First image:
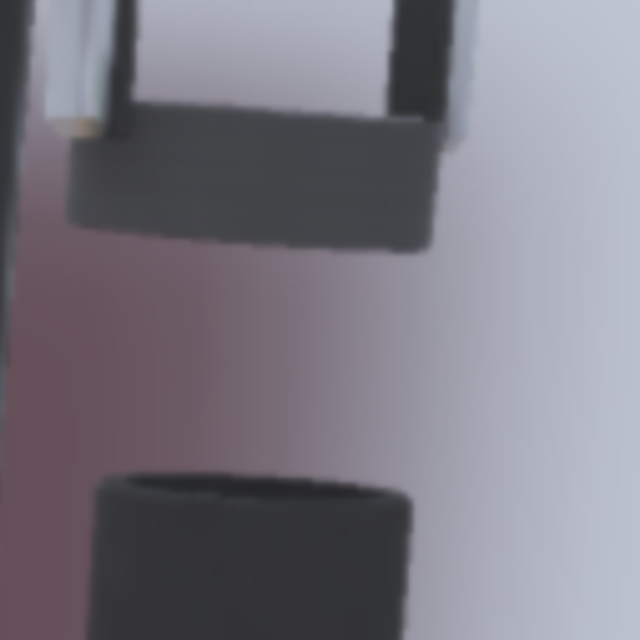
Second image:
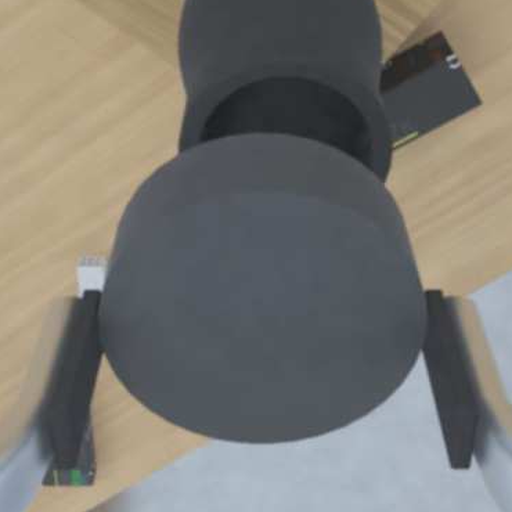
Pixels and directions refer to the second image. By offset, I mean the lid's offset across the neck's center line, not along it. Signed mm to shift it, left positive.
-4 mm
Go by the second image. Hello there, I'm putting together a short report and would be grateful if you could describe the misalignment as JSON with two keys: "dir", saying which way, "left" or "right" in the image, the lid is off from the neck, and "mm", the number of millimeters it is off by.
{"dir": "left", "mm": 4}
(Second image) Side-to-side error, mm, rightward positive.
-4 mm
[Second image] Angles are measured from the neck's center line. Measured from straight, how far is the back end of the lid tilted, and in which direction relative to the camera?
2°, away from the camera
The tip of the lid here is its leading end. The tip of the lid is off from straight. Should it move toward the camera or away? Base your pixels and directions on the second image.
away
